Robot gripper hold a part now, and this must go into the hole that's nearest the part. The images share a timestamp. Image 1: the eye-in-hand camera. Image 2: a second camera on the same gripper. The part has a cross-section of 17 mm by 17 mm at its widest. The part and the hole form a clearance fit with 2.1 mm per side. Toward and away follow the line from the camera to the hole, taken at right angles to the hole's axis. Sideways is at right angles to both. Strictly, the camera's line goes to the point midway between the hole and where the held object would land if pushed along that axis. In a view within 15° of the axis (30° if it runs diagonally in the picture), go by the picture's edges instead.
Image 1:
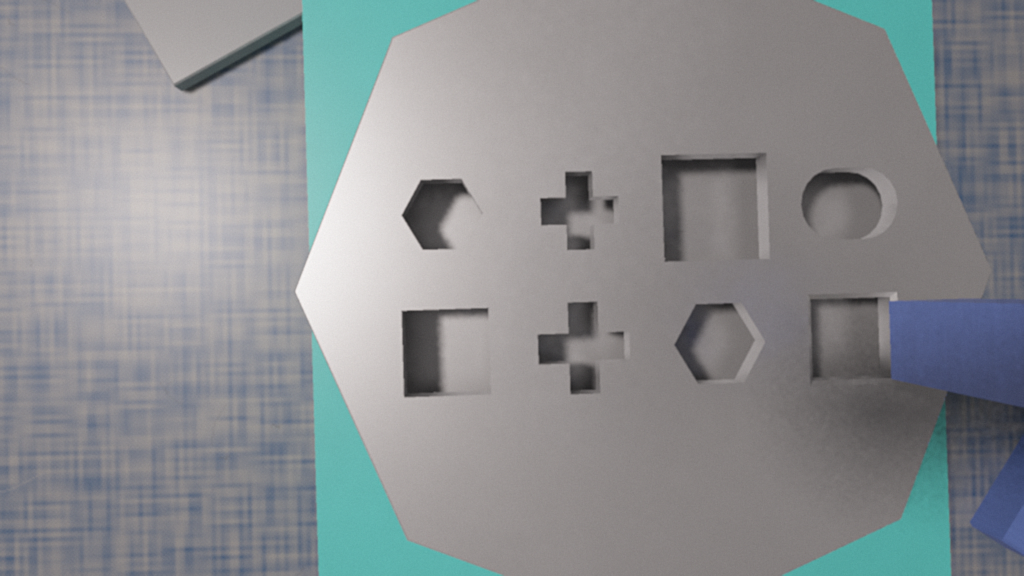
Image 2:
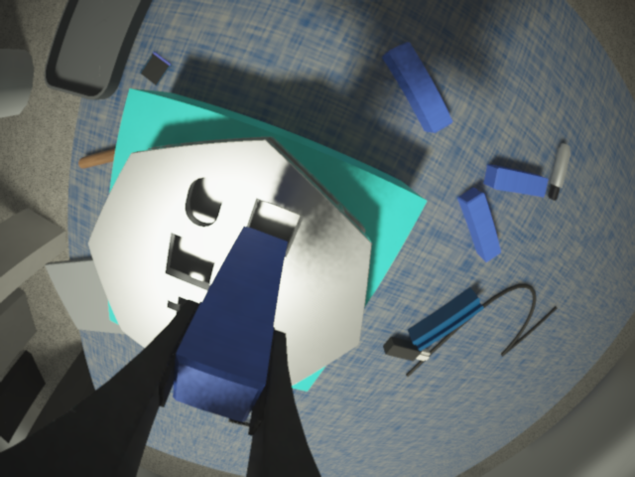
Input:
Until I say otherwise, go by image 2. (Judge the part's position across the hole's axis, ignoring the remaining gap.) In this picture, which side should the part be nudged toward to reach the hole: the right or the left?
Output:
It should be nudged toward the right.
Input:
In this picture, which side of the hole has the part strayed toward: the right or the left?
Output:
It has strayed toward the left.
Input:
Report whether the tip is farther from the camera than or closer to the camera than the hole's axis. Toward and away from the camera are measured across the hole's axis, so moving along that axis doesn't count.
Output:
closer
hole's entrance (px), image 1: [853, 338]
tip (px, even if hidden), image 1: [925, 338]
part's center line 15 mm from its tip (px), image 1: [972, 343]
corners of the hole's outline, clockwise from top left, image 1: [812, 299], [892, 296], [895, 378], [814, 381]
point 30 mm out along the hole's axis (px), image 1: [925, 348]
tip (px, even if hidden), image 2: [259, 251]
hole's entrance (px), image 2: [271, 228]
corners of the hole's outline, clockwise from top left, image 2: [257, 200], [300, 216], [285, 254], [244, 239]
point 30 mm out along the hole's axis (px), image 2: [261, 259]
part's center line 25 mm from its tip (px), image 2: [245, 290]
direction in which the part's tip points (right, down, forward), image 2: [-0.02, -0.41, 0.91]
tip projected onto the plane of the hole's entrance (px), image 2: [268, 224]
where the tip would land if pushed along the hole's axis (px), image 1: [859, 331]
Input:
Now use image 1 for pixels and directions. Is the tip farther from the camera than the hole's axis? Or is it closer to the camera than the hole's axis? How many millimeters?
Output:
1.2 mm farther
